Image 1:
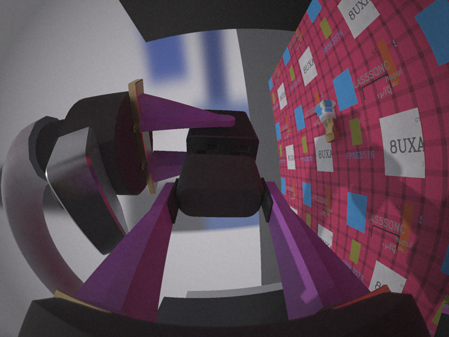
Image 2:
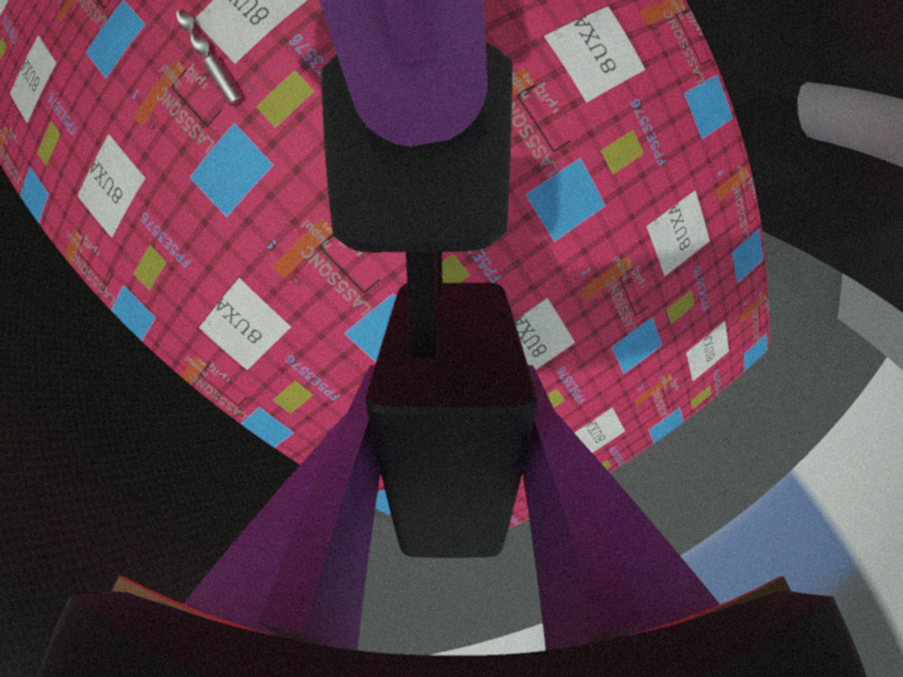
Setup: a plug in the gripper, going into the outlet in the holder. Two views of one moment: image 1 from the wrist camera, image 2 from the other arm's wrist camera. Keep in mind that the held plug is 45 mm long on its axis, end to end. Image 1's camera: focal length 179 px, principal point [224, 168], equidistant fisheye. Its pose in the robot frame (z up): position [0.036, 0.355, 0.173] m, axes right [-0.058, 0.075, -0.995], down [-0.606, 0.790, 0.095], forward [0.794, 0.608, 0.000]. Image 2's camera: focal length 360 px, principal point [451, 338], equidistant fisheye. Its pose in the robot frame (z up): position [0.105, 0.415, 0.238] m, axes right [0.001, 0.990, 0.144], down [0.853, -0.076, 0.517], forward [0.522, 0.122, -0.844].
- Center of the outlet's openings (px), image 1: [228, 147]
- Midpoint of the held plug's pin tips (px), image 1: [218, 152]
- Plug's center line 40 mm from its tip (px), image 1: [220, 196]
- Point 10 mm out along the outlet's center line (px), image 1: [229, 155]
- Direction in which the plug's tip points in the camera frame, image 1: [-0.05, -0.61, 0.79]
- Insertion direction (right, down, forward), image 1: [-0.05, -0.61, 0.79]
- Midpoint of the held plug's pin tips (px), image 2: [429, 314]
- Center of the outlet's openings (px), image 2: [426, 318]
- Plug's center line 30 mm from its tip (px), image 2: [426, 155]
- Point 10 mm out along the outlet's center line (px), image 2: [425, 276]
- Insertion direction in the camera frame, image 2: [0.00, 0.85, 0.53]
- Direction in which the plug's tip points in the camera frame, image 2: [0.00, 0.85, 0.53]
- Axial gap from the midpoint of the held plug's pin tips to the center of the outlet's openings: 4.8 mm
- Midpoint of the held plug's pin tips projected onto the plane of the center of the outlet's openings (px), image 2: [430, 335]
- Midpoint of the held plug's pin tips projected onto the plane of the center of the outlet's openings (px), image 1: [218, 149]
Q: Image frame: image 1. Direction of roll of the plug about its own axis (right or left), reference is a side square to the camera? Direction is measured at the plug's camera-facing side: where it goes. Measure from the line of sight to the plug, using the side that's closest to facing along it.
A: Right
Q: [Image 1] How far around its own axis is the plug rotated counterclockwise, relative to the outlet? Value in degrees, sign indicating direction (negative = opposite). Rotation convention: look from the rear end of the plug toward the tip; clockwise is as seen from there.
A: -1
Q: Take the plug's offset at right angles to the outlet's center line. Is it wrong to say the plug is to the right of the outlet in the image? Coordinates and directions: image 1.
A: Yes
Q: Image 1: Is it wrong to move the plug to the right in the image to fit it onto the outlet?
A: No
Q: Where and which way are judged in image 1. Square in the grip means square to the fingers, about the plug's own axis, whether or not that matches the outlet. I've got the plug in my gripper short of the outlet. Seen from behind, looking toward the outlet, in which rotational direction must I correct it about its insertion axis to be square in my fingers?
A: Counter-clockwise
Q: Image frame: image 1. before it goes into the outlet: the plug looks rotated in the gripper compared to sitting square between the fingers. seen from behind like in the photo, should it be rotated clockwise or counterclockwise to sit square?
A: counterclockwise
